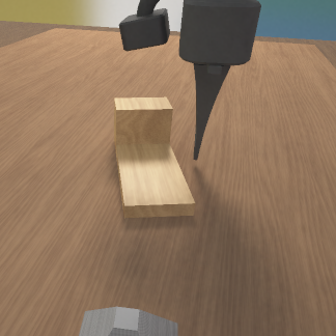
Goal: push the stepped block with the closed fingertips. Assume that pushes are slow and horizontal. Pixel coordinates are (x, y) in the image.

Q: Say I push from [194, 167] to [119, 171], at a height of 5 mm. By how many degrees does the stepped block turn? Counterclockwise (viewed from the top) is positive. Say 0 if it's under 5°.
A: -45
